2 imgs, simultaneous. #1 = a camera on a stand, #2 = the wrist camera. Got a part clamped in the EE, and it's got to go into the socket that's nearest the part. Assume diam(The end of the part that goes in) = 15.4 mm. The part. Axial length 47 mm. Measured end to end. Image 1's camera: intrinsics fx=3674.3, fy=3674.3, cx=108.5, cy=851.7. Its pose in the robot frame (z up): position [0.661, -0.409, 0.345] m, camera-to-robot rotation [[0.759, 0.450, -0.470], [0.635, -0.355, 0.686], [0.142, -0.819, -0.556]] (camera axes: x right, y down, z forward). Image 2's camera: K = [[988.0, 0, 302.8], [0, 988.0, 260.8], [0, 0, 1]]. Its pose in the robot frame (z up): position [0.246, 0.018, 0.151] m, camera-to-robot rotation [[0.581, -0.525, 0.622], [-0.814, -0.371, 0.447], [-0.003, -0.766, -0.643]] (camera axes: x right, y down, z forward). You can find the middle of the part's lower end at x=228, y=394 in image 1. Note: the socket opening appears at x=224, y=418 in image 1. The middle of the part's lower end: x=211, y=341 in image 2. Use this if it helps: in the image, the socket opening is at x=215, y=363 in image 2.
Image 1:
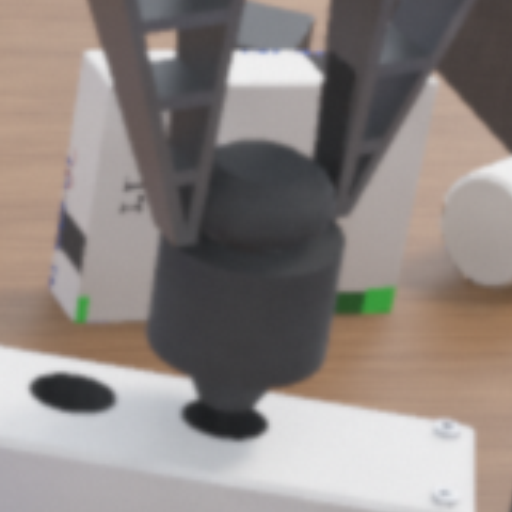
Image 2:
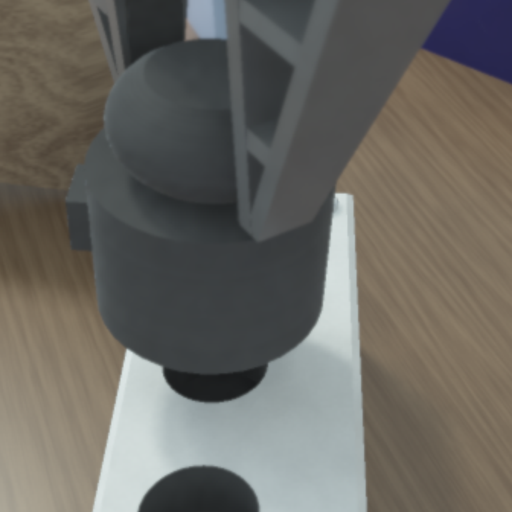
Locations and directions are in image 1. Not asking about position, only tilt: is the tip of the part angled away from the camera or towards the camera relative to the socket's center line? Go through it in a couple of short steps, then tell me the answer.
If it were straight, the part would be seen about 64° from end-on
It's seen about 60° from end-on
Its upper end leans 64 - 60 = 4° towards the camera, so its tip points away from the camera
Final answer: away
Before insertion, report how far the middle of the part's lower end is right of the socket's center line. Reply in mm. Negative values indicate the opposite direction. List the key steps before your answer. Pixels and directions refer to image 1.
Tip at x=228, y=394, socket at x=224, y=418
Gap along the axis ≈ 4.9 mm
Pushed straight in, it lands at x=223, y=418
Its miss has a component of 1.1 px left
Scale that way ≈ 5.47 px/mm
Offset = 1.1 / 5.47 = 0.2 mm
Final answer: -0.2
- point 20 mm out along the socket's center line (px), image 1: x=242, y=320
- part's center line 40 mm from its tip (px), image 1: x=258, y=198
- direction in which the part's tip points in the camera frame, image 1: [-0.11, 0.78, 0.61]
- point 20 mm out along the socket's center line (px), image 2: x=206, y=265
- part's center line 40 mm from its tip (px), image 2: x=212, y=121
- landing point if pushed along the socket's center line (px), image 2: x=213, y=364
